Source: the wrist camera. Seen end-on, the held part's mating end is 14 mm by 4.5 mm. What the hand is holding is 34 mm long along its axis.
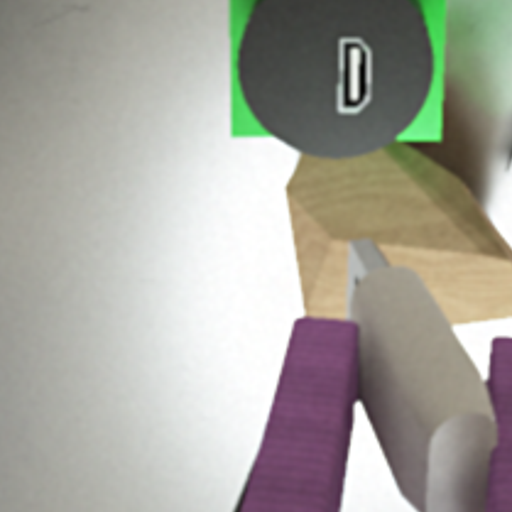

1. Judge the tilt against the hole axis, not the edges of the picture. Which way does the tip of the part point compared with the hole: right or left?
Left
